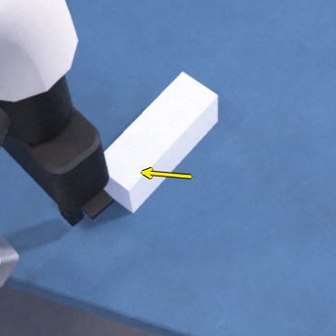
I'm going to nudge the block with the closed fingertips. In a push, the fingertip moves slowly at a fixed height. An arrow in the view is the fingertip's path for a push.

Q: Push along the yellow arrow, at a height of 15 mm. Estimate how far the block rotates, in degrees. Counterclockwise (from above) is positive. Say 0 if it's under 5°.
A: -19
